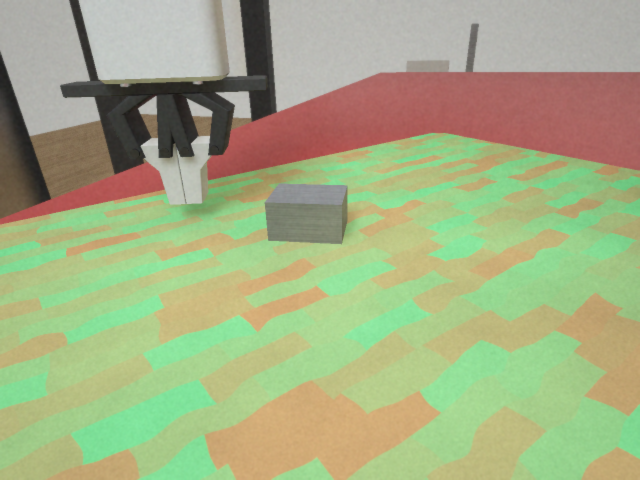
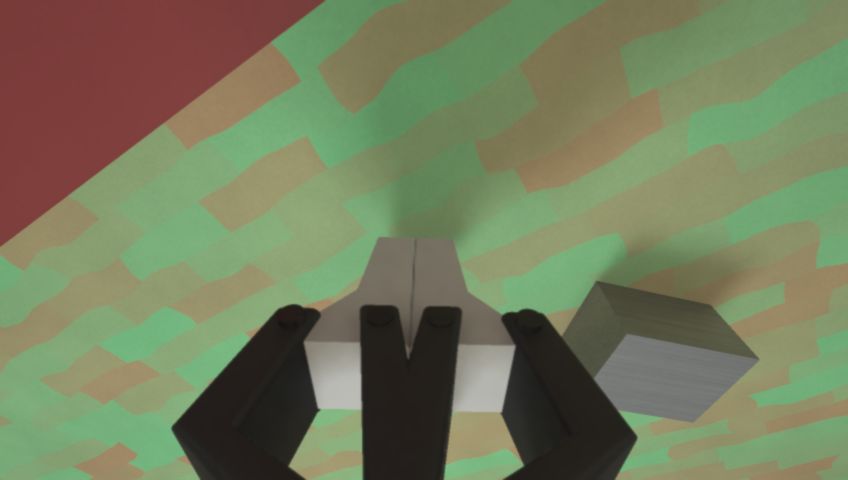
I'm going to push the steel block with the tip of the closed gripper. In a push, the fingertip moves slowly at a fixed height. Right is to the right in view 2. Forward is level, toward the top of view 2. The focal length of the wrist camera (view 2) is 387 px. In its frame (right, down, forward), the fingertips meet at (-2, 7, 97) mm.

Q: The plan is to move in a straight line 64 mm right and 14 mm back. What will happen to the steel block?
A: It slides, and turns clockwise by about 35° (seen from above).

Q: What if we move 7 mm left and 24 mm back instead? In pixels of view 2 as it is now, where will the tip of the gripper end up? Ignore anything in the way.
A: (392, 336)
